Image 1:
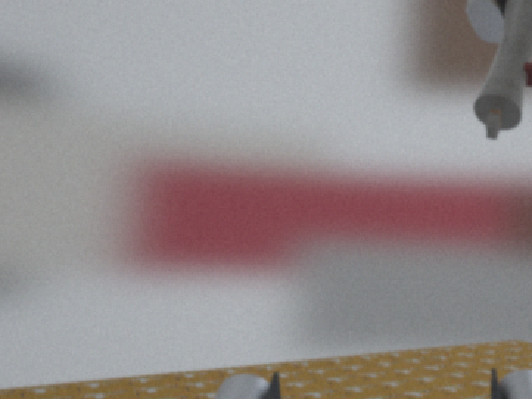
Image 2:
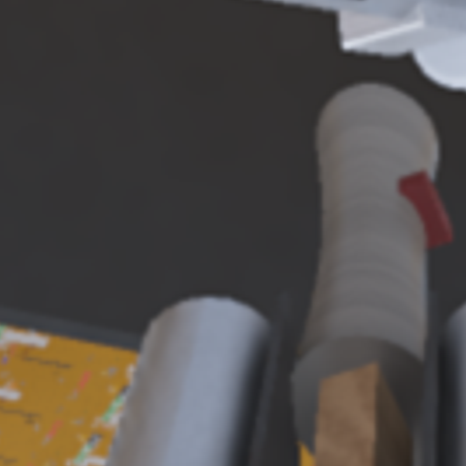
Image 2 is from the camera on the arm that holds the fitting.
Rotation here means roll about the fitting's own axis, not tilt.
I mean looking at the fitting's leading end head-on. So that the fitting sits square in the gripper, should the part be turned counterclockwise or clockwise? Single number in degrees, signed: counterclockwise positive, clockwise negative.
18.8

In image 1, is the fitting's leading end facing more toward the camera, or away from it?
Toward

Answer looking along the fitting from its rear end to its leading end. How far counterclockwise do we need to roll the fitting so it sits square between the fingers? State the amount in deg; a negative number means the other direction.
-18.8
